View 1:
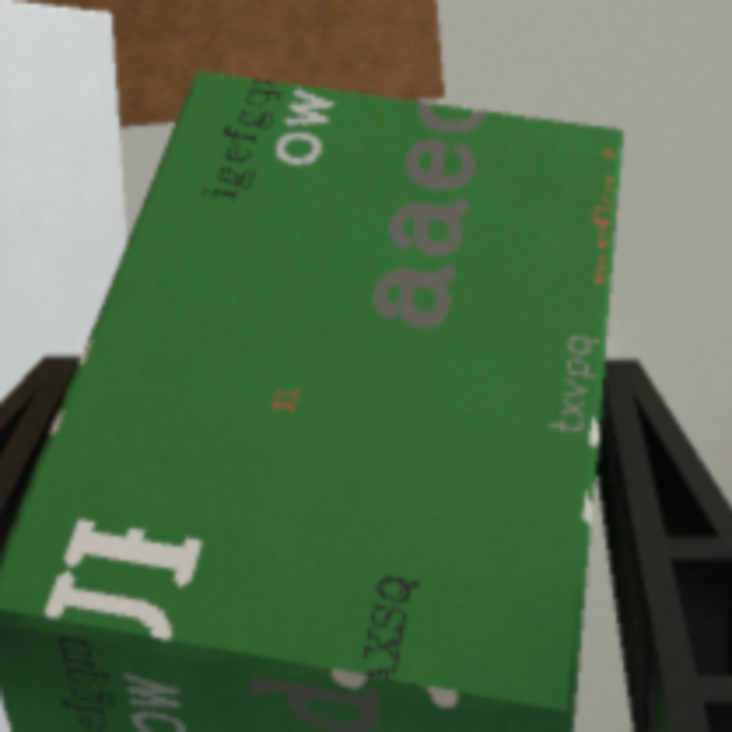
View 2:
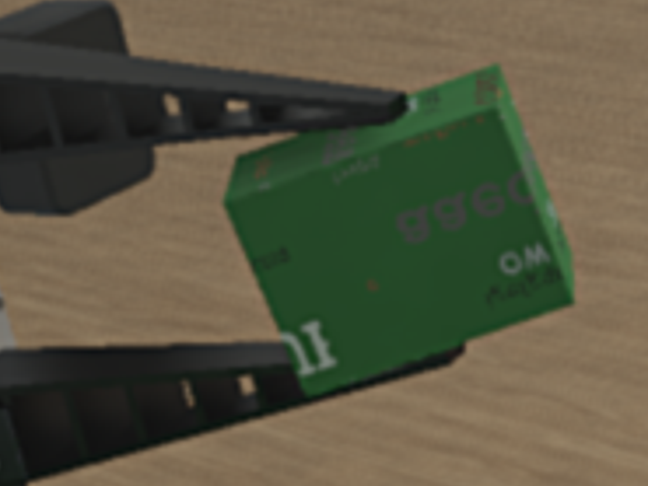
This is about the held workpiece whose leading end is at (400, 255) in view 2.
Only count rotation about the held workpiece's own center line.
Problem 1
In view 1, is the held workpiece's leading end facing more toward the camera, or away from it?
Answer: away
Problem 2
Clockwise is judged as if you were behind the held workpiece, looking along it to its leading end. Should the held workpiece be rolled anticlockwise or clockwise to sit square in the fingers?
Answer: anticlockwise
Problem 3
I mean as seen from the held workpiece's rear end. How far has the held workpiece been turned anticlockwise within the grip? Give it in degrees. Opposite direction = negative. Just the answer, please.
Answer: -8
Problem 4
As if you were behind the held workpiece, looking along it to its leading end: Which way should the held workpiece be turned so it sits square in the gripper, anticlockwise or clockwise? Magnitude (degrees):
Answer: 8 degrees anticlockwise
